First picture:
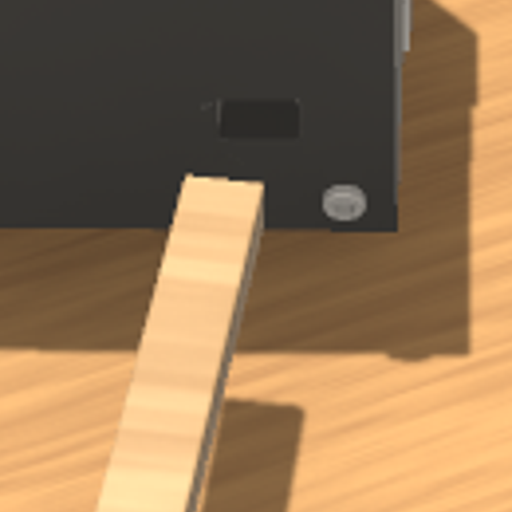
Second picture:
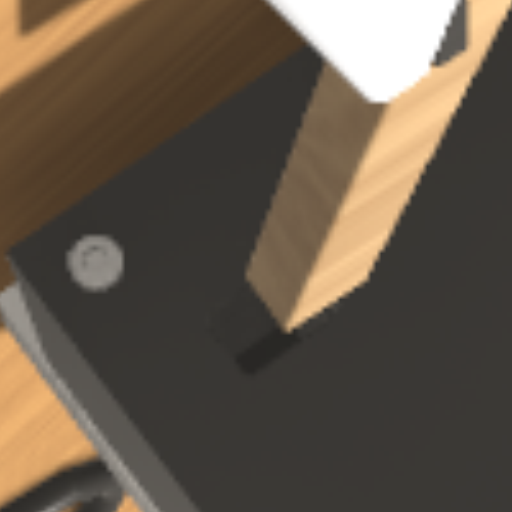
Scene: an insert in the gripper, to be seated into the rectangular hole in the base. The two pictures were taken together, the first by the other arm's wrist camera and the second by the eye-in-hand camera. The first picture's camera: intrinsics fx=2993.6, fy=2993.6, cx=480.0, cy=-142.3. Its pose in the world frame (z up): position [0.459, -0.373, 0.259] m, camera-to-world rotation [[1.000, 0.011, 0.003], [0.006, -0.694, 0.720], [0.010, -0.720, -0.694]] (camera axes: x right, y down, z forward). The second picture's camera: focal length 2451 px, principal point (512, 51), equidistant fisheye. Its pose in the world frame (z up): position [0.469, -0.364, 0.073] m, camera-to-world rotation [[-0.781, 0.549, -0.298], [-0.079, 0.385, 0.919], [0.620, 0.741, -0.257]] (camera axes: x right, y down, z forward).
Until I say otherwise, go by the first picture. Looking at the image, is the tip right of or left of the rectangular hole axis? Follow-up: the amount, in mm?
left, 2.7 mm
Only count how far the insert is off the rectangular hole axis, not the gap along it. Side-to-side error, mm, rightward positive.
-2.7 mm
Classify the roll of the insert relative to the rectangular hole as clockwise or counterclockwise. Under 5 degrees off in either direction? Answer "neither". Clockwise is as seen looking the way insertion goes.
neither
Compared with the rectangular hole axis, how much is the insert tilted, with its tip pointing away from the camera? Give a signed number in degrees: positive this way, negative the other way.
4
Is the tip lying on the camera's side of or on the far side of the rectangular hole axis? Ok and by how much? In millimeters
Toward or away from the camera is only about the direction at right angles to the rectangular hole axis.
camera's side, 1.8 mm
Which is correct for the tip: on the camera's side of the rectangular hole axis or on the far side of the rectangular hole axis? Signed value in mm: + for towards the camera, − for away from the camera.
1.8
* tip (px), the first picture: (225, 197)
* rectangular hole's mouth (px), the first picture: (258, 121)
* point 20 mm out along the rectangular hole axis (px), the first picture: (246, 276)
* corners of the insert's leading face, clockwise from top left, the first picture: (185, 173), (264, 182), (265, 222), (186, 213)
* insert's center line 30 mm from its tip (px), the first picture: (166, 432)
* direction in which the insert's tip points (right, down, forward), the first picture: [0.12, -0.63, 0.77]
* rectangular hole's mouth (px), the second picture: (266, 318)
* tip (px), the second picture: (305, 277)
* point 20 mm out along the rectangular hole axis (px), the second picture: (262, 242)
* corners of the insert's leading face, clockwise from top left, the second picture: (243, 274), (325, 221), (367, 279), (285, 333)
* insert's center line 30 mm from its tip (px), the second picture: (367, 141)
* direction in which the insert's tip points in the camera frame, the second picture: [-0.21, 0.39, 0.90]
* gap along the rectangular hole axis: 11.8 mm
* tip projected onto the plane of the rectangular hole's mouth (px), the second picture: (305, 320)
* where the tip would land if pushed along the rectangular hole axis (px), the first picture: (233, 108)
